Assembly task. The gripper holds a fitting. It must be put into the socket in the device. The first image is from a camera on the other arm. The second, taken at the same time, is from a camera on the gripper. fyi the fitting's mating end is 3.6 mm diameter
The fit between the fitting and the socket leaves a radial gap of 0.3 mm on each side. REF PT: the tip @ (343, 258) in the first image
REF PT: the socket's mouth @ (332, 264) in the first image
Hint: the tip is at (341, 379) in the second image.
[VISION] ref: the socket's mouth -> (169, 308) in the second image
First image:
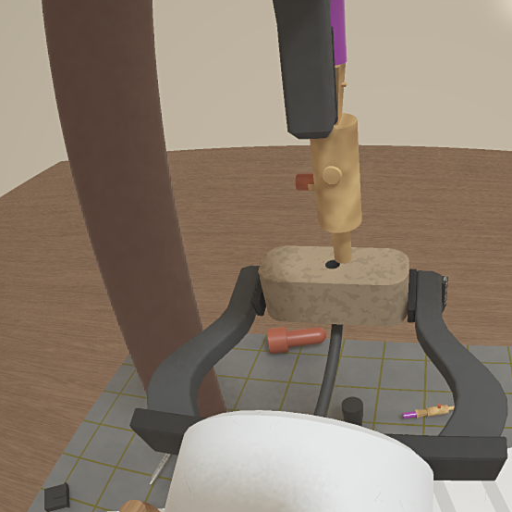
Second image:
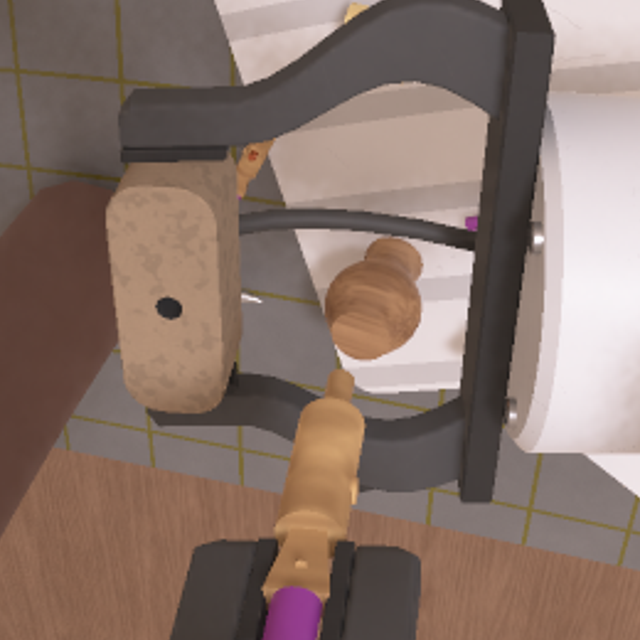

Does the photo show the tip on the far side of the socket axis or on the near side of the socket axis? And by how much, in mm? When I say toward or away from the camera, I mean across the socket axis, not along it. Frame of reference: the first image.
31.5 mm to the near side
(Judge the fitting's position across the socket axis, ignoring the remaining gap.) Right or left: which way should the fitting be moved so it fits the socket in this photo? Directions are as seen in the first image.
left
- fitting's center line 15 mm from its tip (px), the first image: (337, 193)
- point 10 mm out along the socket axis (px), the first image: (329, 235)
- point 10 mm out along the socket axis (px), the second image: (153, 347)
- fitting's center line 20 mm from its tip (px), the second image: (320, 481)
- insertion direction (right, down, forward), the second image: [0.07, -0.75, 0.65]
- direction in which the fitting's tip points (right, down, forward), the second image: [0.07, -0.75, 0.65]
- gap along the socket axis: 25.1 mm
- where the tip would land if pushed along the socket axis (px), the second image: (363, 274)
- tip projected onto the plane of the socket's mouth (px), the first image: (351, 343)
